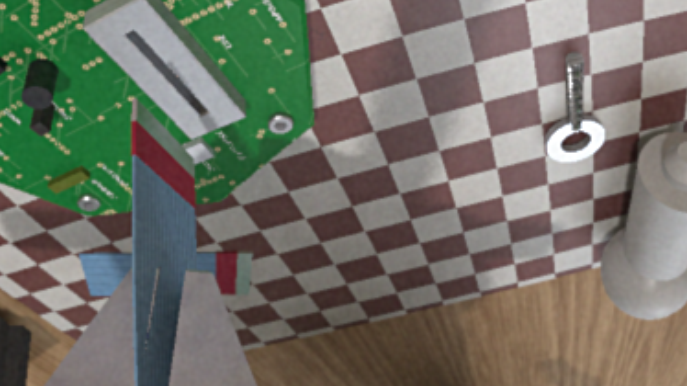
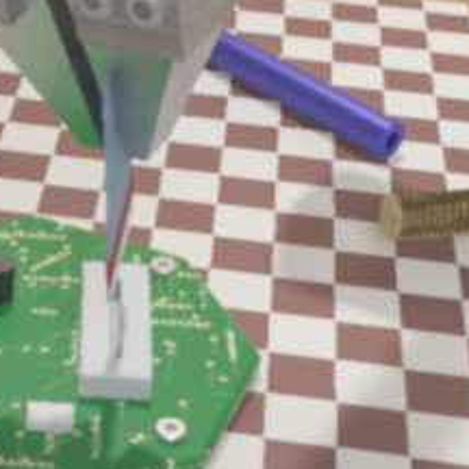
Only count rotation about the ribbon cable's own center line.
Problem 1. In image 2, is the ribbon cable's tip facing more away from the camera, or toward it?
Away
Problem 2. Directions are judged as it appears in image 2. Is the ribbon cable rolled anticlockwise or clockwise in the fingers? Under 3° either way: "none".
Anticlockwise
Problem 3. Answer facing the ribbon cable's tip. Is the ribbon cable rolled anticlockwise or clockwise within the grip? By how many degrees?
20.4° clockwise
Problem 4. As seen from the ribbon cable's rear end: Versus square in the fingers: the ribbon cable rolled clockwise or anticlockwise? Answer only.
Anticlockwise
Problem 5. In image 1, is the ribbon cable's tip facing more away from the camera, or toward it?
Away
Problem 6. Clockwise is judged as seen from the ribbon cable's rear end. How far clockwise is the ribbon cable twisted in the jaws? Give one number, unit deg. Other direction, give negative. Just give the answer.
-20.4
